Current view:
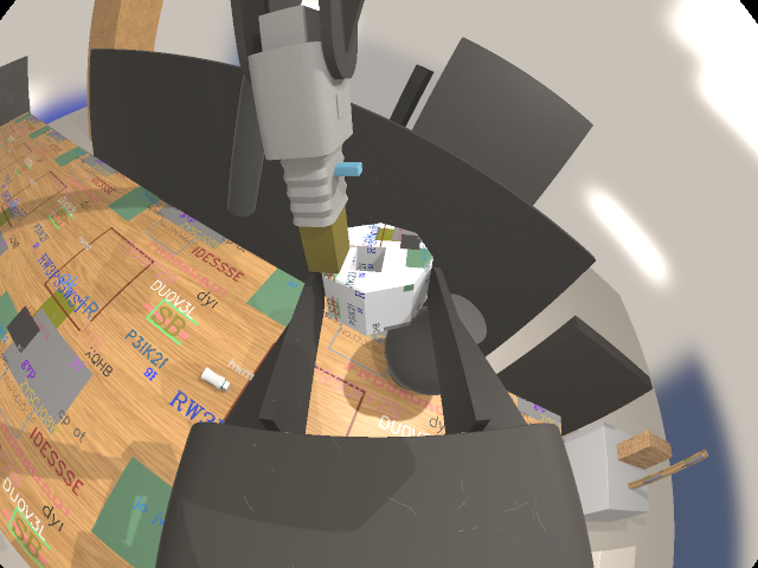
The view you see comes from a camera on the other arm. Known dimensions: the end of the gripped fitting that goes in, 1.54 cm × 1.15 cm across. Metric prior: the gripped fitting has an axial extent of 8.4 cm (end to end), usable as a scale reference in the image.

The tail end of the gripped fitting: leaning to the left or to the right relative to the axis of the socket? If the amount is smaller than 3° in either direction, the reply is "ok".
ok

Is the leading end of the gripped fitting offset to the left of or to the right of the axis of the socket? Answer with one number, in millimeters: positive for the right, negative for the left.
-14.5

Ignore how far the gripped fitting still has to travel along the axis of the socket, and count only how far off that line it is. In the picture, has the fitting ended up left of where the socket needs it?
Yes

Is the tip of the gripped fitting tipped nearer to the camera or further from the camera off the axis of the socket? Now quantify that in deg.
1° further

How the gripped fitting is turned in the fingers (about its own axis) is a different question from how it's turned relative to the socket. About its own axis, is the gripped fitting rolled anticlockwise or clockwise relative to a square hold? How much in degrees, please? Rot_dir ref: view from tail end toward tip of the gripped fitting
0°

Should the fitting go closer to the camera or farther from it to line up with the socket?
Farther

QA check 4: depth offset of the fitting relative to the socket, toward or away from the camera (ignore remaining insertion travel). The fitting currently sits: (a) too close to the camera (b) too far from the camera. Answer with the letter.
a

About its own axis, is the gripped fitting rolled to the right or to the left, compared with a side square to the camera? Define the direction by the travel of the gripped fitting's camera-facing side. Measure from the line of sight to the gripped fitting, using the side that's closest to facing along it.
Left

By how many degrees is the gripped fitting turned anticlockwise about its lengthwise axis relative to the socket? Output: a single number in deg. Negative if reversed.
-3

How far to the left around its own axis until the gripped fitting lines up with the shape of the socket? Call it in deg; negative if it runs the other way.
-3

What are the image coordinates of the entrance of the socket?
(368, 258)

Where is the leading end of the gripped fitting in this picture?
(330, 260)

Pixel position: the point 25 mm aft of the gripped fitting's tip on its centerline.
(320, 200)

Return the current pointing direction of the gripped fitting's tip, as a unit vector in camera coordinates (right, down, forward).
[0.03, 0.71, 0.70]

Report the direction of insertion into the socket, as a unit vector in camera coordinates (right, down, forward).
[0.01, 0.72, 0.69]

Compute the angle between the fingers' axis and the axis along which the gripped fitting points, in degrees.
2

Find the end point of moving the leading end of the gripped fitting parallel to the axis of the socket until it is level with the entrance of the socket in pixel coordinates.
(331, 264)
